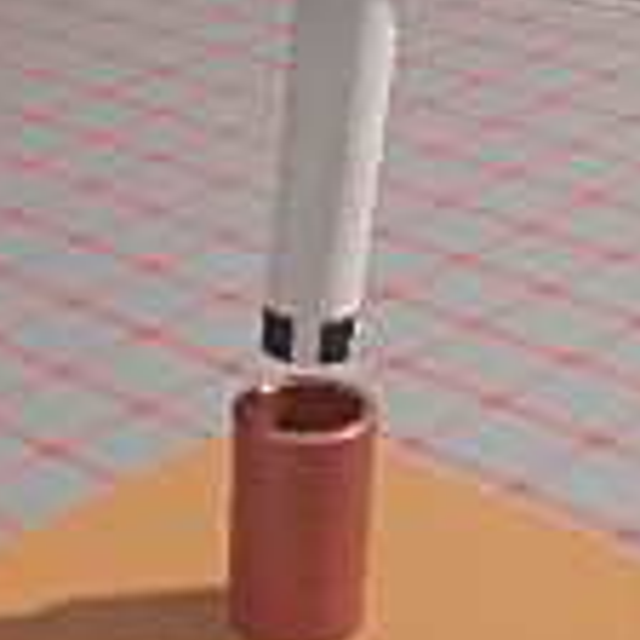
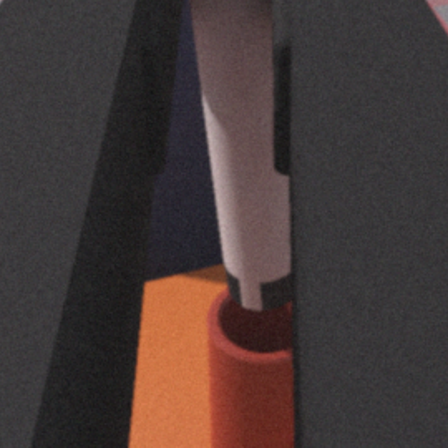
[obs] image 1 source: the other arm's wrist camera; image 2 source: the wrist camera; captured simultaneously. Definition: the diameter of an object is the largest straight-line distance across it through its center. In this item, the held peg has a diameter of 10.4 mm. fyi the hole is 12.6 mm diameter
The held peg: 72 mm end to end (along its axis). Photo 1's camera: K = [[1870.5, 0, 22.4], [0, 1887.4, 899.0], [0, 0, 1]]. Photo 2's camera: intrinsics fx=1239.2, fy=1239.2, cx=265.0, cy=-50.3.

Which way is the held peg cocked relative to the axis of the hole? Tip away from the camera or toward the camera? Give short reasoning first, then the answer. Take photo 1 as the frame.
If it were straight, the held peg would be seen about 65° from end-on
It's seen about 68° from end-on
Its top leans 68 - 65 = 3° away from the camera, so its tip points toward the camera
Final answer: toward

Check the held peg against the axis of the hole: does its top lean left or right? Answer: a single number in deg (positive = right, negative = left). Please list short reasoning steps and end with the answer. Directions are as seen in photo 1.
Tip at (306, 346)
30 mm back along its center line: (340, 58)
If it were straight, that would be at (318, 61)
The difference has a component of 22.4 px right
At about 10.05 px/mm, that's 22.4 / 10.05 = 2.2 mm
Its top leans asin(2.2 / 30) = 4° that way, so its tip points left
Final answer: 4

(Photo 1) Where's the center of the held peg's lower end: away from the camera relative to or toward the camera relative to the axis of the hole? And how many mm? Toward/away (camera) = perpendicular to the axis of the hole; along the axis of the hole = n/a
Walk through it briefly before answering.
Photo 1: tip at (306, 346), hole at (304, 405)
Photo 2: tip at (264, 282), hole at (265, 316)
Let g be the gap along the axis, d the offset away from photo 1's camera, and s the offset to the right in photo 1
s ≈ -0.1 mm
In photo 1 it looks 6.2 mm out along the axis: 0.9 g + 0.44 d = 6.2
In photo 2 it looks 4.5 mm out along the axis: 0.7 g - 0.62 d + 0.35 s = 4.5
Solving: g = 6.7 mm, d = 0.3 mm
Final answer: away, 0.3 mm
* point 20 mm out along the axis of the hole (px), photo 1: (312, 229)
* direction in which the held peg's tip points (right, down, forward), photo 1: [-0.02, 0.78, 0.63]
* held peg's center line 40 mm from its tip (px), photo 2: (237, 42)
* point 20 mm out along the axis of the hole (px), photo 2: (265, 207)
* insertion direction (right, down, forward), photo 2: [0.00, 0.87, 0.49]
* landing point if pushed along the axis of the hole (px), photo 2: (264, 318)
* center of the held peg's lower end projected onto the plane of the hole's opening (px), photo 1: (303, 404)

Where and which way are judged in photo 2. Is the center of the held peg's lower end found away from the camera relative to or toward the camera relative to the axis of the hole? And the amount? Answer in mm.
toward, 0.3 mm

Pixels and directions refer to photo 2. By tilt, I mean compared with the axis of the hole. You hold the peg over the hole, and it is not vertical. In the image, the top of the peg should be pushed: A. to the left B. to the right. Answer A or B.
B

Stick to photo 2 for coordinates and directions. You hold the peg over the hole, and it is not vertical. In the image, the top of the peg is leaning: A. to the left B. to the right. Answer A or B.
A
